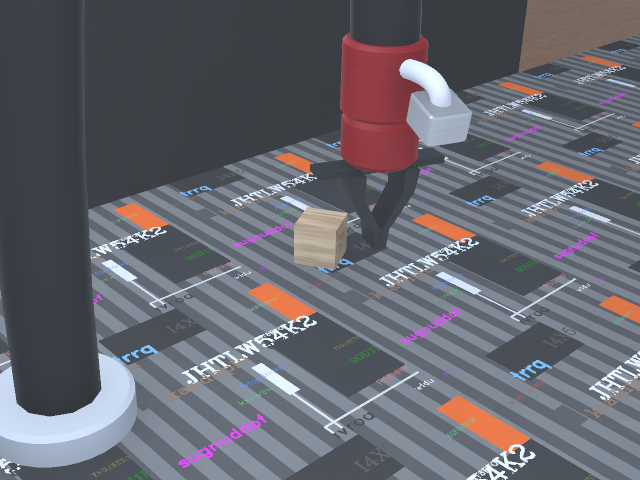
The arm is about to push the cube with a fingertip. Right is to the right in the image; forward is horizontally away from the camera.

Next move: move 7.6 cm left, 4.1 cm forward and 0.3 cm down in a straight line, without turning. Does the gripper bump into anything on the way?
Yes
